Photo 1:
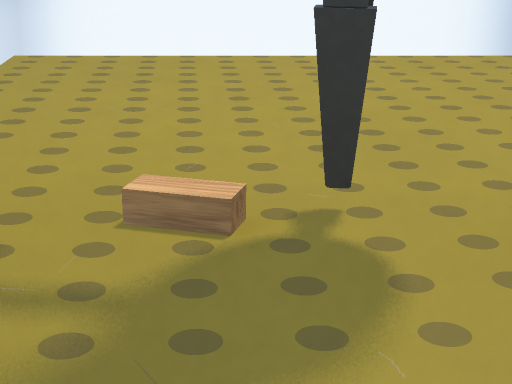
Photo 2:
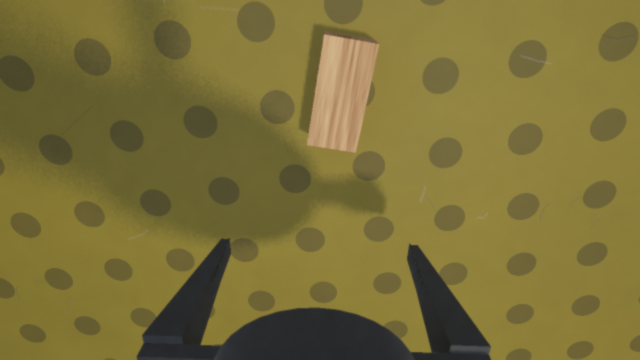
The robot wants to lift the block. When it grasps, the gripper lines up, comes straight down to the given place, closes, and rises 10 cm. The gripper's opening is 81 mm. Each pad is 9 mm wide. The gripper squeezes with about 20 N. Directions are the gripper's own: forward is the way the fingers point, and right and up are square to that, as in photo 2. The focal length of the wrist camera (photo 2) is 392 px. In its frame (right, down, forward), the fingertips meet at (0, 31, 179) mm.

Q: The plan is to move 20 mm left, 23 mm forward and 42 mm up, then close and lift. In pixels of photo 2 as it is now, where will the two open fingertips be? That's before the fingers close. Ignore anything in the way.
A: (192, 140) and (367, 146)

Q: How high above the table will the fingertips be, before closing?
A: 11 mm

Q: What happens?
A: It slips out as the fingers close.

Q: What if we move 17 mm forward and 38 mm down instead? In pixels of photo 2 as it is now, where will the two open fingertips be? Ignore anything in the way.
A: (242, 285) and (393, 290)

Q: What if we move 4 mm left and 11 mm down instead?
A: (223, 264) and (395, 270)

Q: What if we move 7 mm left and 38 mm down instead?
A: (221, 308) and (383, 313)

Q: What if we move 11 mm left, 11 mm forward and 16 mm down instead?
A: (214, 258) and (377, 264)

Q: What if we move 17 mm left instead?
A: (193, 244) and (370, 250)
